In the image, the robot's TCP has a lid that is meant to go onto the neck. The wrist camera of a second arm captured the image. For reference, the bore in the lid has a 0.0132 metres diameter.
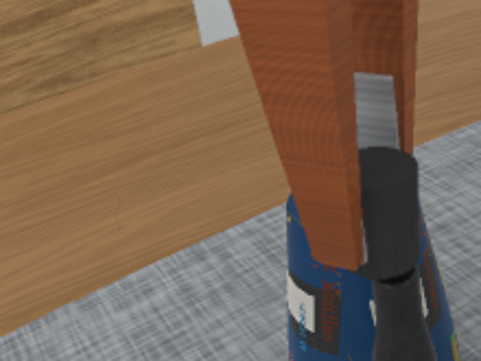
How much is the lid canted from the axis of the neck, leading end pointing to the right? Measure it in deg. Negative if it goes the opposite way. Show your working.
Leading end at (379, 254)
20 mm back along its center line: (376, 183)
If it were straight, that would be at (371, 183)
The difference has a component of 5.2 px to the right
At about 4.45 px/mm, that's 5.2 / 4.45 = 1.2 mm
Its back end leans asin(1.2 / 20) = 3° that way, so its leading end points to the left
So: -3
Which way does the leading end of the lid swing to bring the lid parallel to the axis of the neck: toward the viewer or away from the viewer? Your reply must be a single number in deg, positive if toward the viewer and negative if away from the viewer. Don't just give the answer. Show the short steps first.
If it were straight, the lid would be seen about 54° from end-on
It's seen about 54° from end-on
Its back end leans 54 - 54 = 0°
So: 0
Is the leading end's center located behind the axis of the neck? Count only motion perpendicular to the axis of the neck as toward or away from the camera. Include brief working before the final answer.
Leading end at (379, 254), neck at (394, 271)
Gap along the axis ≈ 7.3 mm
Pushed straight on, it lands at (382, 278)
Its miss has a component of 5.8 px toward the viewer
Scale that way ≈ 2.5 px/mm
Offset = 5.8 / 2.5 = 2.3 mm
So: No
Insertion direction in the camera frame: [0.08, 0.77, 0.64]
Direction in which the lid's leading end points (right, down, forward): [0.02, 0.77, 0.63]
